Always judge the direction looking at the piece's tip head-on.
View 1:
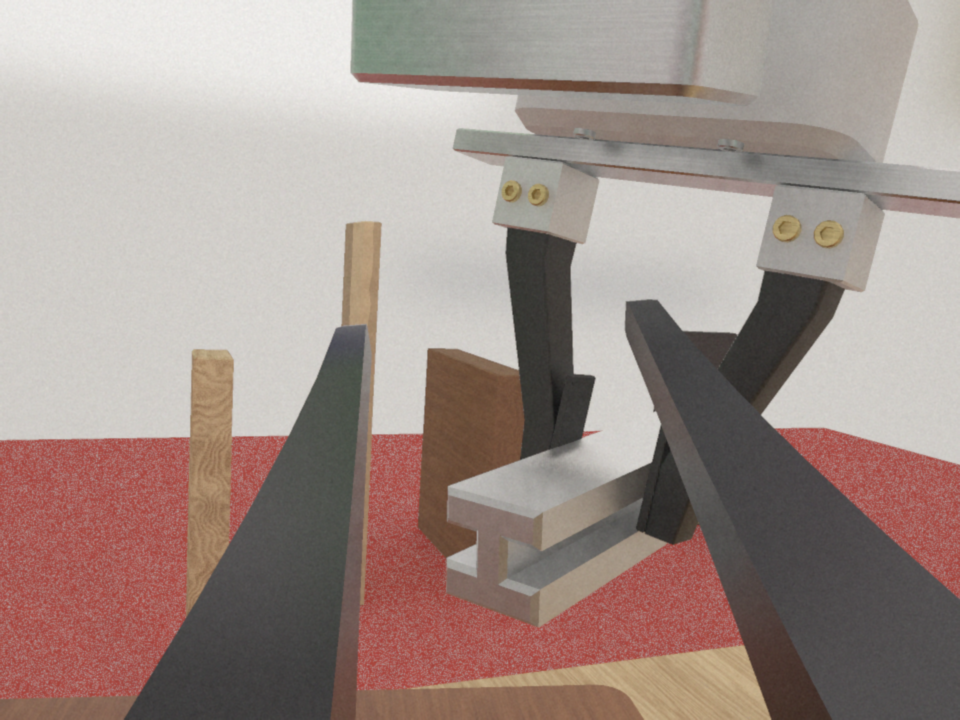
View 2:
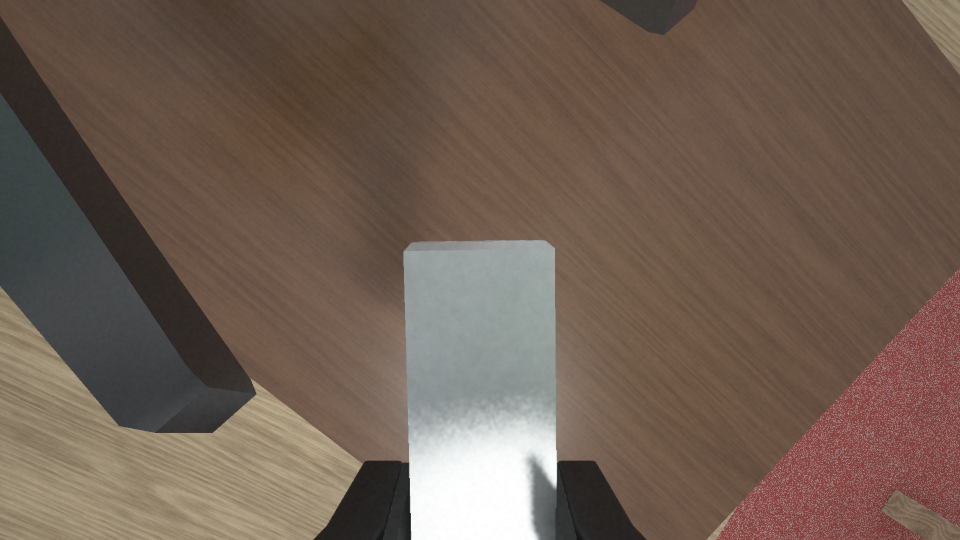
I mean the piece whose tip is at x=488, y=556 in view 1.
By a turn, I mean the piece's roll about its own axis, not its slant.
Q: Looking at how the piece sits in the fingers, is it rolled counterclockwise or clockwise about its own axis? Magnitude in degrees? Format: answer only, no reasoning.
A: counterclockwise, 6°
